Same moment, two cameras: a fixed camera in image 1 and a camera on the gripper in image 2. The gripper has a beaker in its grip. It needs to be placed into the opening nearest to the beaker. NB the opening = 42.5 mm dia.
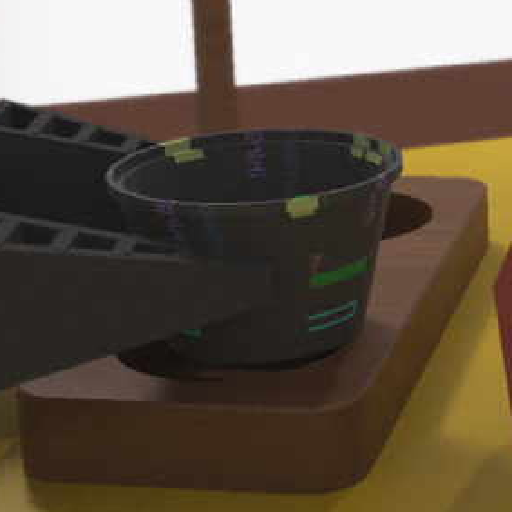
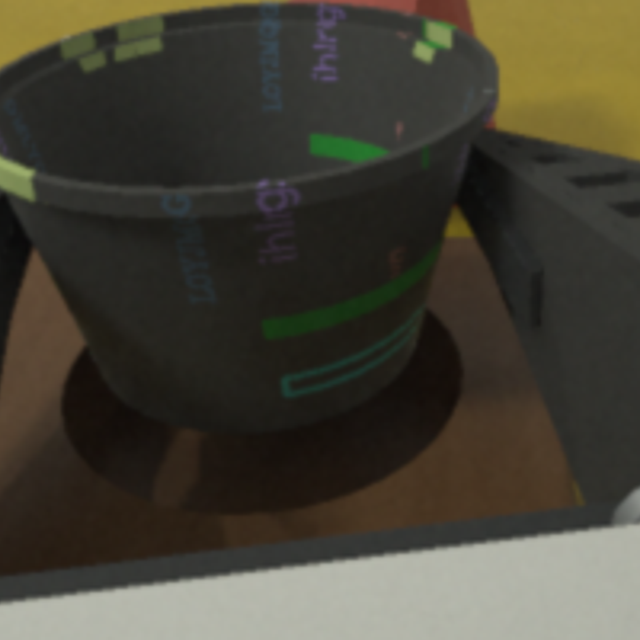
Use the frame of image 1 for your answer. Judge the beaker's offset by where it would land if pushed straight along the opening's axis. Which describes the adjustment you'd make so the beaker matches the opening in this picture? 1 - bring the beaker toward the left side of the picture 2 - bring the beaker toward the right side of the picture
1
